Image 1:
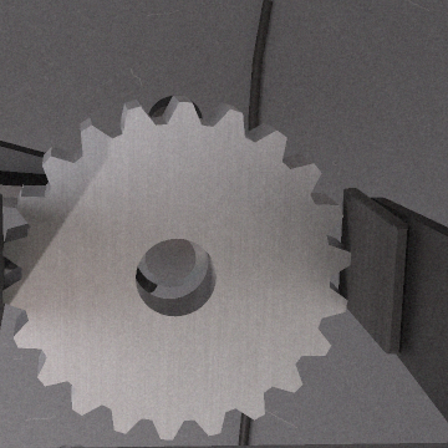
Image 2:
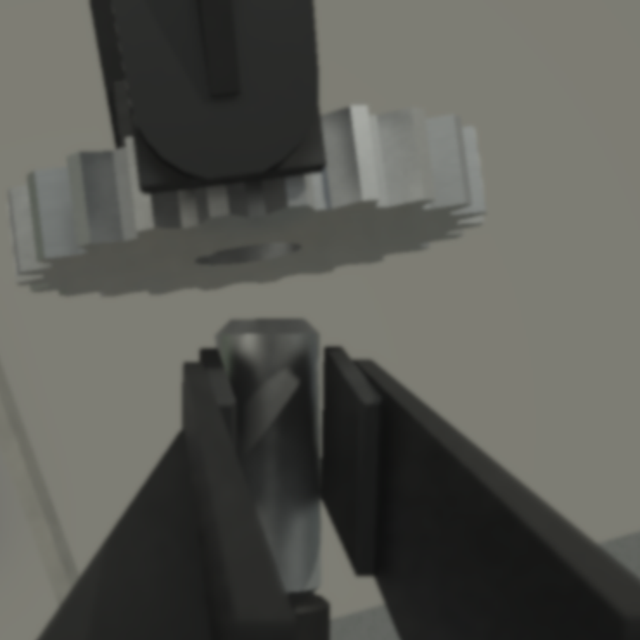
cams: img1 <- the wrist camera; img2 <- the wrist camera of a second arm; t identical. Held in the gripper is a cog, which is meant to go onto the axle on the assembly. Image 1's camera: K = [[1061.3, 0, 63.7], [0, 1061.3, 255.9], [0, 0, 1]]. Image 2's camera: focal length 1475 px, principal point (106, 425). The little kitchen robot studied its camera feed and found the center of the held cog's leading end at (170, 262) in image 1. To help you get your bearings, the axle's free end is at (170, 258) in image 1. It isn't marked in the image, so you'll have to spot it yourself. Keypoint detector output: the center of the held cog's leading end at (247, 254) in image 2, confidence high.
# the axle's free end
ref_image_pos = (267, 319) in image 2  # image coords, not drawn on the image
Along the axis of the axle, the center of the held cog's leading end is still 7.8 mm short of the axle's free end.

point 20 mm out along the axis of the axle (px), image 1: (169, 302)
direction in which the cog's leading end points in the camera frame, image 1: [0.00, -0.25, 0.97]
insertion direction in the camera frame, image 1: [0.10, -0.35, 0.93]
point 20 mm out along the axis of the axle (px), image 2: (265, 151)
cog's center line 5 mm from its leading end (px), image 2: (242, 213)
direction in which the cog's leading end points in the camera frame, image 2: [0.12, 0.99, -0.05]
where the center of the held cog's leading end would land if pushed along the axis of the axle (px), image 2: (248, 319)
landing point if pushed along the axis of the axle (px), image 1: (170, 246)
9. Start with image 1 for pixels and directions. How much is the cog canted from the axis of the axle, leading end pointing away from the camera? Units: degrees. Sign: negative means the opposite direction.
6
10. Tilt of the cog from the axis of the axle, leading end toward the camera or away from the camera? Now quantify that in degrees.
away, 6°
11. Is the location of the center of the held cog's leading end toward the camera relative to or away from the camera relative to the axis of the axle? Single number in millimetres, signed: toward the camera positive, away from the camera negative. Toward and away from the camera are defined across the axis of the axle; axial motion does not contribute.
2.2
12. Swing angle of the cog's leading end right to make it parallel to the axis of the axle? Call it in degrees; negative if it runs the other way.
6
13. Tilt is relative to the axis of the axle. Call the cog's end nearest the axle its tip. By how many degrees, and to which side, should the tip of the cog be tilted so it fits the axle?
6° to the right
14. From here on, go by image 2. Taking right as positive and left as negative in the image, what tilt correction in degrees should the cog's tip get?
-7°
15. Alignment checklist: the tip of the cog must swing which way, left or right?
left
